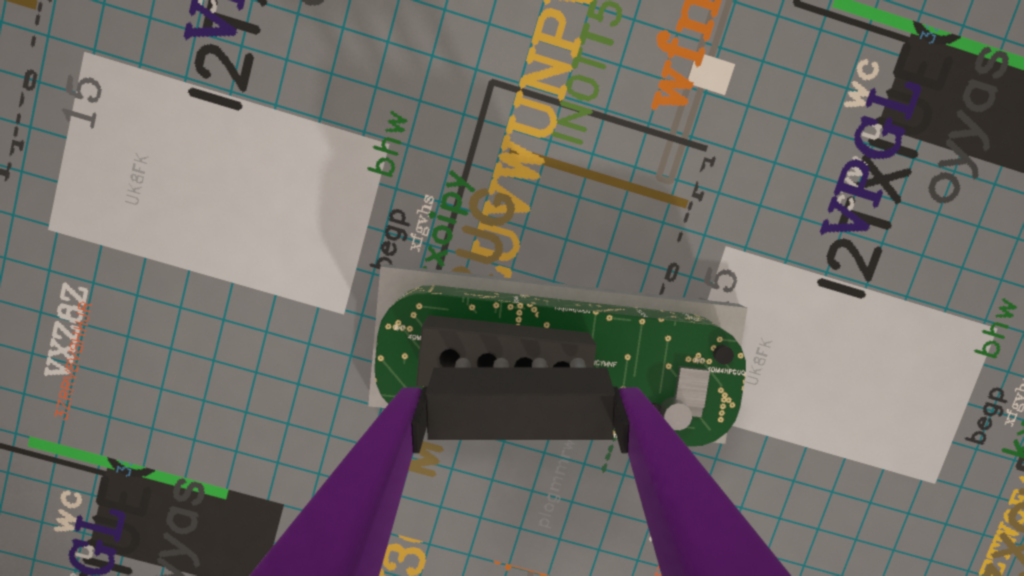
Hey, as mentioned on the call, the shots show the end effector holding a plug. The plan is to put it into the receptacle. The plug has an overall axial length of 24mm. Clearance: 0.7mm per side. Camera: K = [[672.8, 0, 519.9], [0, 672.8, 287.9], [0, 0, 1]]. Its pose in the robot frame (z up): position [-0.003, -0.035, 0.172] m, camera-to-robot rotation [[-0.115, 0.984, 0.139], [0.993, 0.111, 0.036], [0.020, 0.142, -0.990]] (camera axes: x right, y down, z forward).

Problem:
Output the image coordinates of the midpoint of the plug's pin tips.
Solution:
(520, 364)
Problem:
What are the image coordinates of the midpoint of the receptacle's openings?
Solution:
(506, 365)
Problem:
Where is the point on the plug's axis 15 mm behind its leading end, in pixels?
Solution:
(520, 395)
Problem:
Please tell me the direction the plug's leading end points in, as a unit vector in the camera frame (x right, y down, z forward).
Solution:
[0.00, -0.28, 0.96]
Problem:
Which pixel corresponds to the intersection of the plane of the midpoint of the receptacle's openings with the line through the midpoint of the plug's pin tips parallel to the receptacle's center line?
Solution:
(520, 362)
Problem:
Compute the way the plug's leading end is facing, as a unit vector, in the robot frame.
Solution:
[-0.14, 0.00, -0.99]
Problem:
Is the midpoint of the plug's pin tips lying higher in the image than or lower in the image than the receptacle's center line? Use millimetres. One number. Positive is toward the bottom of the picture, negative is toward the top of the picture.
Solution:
-0.6
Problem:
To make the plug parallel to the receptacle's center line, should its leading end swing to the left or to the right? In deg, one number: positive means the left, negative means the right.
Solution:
1
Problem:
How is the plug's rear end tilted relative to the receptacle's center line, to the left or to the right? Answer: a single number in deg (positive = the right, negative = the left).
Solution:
-1
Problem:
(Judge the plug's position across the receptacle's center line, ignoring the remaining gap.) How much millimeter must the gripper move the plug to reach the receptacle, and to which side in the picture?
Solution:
3.0 mm to the left
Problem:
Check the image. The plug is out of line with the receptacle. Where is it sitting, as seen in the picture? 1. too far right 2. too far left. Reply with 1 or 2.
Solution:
1
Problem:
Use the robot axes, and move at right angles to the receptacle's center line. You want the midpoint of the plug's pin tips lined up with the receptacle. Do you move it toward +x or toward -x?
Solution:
+x
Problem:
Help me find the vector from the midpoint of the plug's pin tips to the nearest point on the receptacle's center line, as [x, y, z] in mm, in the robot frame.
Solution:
[1.0, -2.9, 0.0]
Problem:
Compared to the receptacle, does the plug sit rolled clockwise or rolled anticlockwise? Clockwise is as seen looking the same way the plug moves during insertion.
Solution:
anticlockwise
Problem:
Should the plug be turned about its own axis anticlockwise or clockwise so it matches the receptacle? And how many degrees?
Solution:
7° clockwise
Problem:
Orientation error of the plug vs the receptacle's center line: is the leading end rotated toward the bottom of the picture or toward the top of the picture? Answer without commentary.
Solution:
up
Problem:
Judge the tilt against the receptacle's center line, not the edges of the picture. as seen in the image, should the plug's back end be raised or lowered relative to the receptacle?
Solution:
it should be raised.
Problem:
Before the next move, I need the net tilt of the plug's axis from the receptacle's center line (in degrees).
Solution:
8
